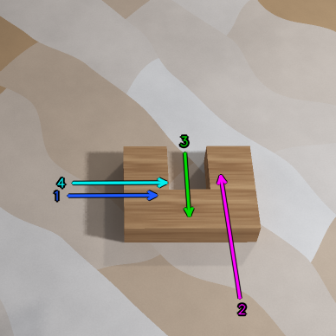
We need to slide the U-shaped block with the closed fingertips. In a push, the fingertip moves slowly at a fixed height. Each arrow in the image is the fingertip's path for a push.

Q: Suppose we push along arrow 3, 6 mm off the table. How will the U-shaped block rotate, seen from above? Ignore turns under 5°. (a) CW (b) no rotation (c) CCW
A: b
